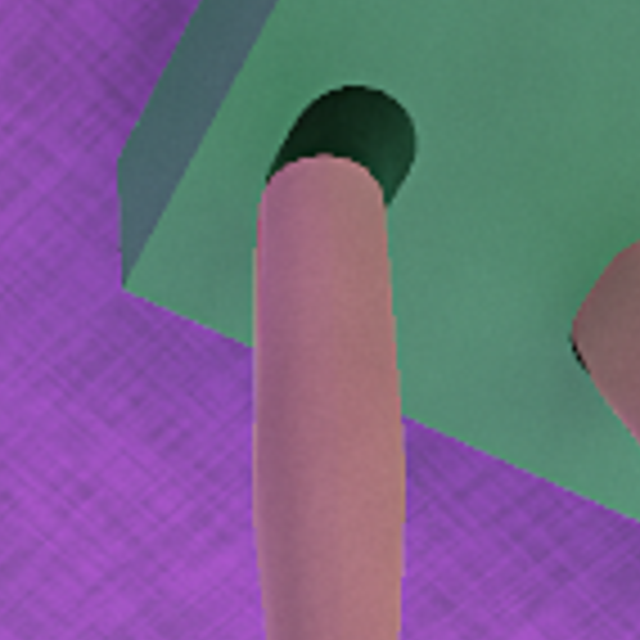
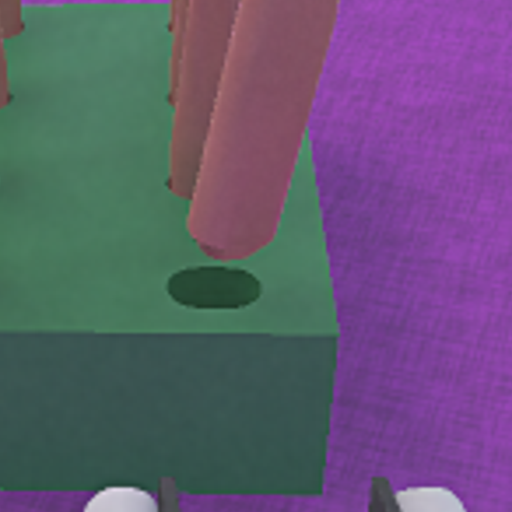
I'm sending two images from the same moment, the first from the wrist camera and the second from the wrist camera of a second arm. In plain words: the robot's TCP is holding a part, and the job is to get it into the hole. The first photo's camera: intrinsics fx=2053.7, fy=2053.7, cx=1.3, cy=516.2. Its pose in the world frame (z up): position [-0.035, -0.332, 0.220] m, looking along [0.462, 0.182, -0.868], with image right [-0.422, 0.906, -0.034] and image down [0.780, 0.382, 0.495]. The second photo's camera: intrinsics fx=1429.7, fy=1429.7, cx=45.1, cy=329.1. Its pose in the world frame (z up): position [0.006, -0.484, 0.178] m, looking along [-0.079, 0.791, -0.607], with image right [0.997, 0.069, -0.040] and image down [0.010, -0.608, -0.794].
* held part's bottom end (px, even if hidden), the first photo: x=318, y=209
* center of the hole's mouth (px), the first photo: x=340, y=167
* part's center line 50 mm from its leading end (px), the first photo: x=330, y=559
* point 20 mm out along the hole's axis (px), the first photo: x=365, y=246
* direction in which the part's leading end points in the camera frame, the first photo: [0.10, -0.63, 0.77]
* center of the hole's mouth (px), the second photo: x=214, y=287
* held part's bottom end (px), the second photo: x=226, y=248
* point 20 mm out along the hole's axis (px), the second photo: x=217, y=190
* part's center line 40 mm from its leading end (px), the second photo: x=282, y=33
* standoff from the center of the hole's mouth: 10 mm
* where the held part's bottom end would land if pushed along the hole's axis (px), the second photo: x=223, y=296
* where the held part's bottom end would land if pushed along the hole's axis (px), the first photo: x=308, y=170
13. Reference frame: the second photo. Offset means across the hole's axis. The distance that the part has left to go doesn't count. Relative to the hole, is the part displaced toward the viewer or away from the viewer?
Toward the viewer
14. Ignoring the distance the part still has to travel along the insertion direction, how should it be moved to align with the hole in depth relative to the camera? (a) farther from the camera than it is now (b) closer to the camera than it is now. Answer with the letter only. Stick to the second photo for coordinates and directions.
a
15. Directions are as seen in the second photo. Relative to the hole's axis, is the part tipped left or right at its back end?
right
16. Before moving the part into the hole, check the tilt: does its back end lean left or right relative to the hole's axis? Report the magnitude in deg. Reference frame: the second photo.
right, 10°
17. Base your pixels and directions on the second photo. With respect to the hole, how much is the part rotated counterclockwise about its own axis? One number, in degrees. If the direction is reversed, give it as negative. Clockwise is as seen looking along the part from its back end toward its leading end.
25
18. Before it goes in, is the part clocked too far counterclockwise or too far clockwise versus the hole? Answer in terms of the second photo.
counterclockwise
